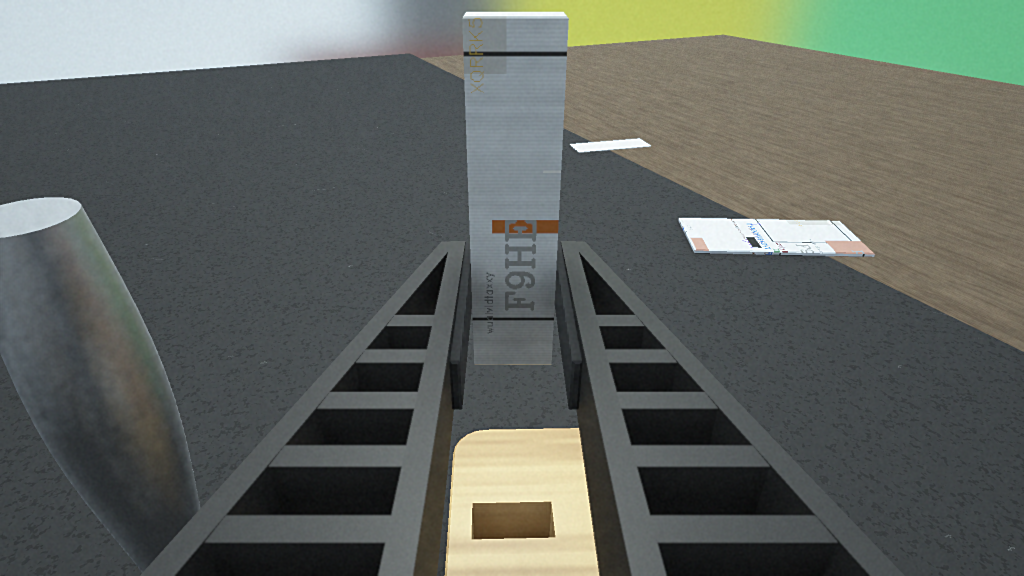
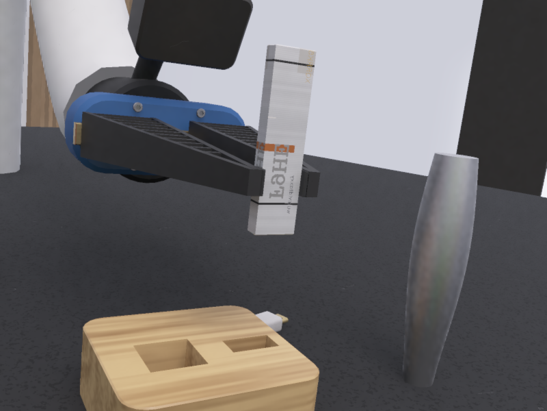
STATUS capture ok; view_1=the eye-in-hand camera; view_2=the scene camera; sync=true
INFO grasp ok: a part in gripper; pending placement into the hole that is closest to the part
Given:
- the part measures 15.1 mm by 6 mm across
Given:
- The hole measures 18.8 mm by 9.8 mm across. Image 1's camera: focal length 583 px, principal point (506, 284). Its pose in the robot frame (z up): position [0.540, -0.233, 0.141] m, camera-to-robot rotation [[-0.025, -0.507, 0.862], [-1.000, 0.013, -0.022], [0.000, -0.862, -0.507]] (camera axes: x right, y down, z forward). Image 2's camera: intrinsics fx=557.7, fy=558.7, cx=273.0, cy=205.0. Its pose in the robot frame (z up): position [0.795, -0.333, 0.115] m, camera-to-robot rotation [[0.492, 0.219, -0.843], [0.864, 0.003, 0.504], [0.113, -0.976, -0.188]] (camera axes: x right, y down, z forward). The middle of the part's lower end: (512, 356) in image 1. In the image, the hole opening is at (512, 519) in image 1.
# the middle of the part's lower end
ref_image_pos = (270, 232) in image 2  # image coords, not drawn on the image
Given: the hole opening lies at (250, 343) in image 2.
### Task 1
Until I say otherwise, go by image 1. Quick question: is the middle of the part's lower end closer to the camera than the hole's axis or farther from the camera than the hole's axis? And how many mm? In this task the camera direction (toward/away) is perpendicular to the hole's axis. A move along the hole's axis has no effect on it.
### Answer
5 mm farther
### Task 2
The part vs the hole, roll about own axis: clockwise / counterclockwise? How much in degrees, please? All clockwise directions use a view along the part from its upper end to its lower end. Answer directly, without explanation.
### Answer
1 deg clockwise
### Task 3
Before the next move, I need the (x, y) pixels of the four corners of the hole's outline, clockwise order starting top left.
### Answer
(472, 503), (551, 501), (555, 537), (471, 539)
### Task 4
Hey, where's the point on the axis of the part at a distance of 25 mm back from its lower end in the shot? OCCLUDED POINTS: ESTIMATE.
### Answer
(513, 244)
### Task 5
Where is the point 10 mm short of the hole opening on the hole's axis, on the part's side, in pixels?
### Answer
(512, 490)
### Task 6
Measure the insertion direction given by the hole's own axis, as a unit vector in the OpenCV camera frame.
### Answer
[0.00, 0.86, 0.51]
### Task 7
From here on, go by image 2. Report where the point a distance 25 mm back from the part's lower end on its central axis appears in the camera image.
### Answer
(278, 161)
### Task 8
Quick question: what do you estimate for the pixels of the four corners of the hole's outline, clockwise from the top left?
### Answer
(222, 340), (266, 334), (279, 345), (233, 352)
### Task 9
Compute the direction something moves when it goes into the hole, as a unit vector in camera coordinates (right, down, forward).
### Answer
[-0.11, 0.98, 0.19]
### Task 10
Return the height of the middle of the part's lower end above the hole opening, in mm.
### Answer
43
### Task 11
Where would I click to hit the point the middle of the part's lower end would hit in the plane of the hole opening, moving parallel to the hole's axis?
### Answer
(257, 349)
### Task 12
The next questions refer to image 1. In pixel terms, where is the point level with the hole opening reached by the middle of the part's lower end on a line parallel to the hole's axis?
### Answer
(511, 502)
